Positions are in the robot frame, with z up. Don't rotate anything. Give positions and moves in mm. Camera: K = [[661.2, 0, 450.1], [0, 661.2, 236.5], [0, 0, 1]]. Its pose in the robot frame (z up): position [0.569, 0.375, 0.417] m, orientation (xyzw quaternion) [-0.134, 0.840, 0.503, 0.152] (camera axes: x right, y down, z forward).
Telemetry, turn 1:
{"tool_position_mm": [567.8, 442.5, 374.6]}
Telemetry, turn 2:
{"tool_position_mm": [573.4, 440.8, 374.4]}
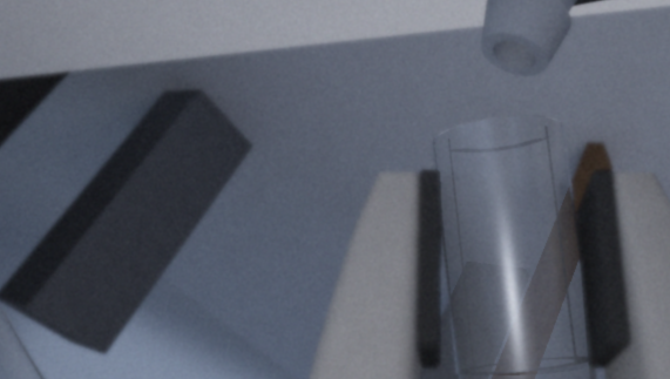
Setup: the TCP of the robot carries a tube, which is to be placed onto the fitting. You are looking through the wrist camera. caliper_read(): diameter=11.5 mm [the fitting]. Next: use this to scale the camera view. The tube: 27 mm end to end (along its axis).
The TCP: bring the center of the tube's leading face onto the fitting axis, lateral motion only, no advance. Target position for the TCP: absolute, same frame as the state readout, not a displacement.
[574.9, 442.7, 374.2]
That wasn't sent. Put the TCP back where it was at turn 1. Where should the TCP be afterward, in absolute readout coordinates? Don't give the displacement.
[567.8, 442.5, 374.6]
